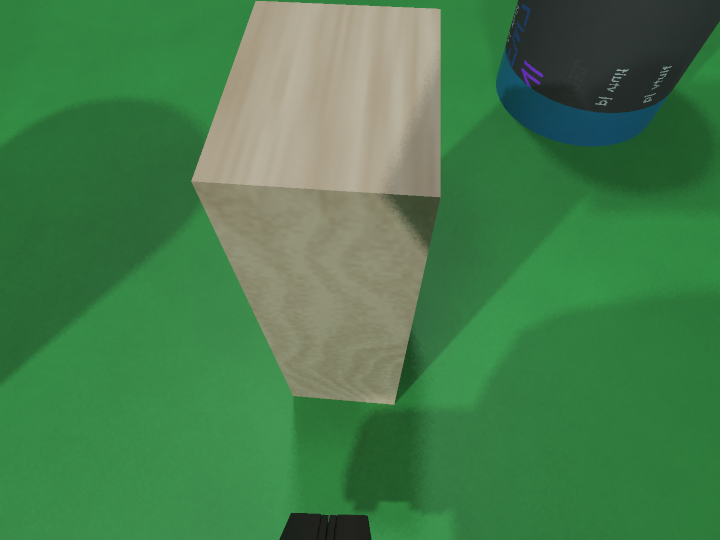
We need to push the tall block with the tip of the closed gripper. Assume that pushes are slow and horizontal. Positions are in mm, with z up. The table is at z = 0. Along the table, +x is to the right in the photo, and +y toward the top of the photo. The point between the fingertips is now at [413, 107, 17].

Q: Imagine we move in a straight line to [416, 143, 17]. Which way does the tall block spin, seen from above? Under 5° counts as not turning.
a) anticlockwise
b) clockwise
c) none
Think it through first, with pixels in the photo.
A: The push goes from [328, 537] to [343, 360].
In the photo, it goes mostly up.
The center of mass is at [344, 260]. Projected to the push's height, it's at [348, 313].
The push's line passes through the center of mass.
Pushing up, through the center of mass, slides it with almost no turn.
Answer: c
